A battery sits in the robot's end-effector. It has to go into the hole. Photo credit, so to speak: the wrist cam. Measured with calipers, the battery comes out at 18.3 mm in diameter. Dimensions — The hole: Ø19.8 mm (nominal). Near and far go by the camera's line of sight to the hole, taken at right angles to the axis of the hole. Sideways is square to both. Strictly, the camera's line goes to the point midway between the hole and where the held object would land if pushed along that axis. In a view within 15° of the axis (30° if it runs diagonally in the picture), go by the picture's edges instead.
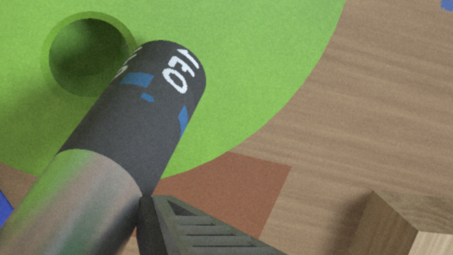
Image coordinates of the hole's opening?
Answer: [89, 61]
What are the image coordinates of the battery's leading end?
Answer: [166, 75]
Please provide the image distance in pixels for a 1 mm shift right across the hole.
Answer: 4.2
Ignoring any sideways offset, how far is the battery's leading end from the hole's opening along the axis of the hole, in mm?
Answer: 8.6 mm
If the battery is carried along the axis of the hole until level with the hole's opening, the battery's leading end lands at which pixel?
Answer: [159, 65]
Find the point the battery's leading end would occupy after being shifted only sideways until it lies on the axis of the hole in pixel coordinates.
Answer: [91, 71]
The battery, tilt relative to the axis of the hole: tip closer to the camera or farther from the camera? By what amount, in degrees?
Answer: 3.9° closer
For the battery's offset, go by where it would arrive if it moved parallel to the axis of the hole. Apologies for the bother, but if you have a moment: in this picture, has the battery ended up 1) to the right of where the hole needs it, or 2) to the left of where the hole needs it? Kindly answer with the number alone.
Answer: 1
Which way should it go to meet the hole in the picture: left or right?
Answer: Left
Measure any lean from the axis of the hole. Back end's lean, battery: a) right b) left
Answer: b
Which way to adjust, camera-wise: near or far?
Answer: Near.
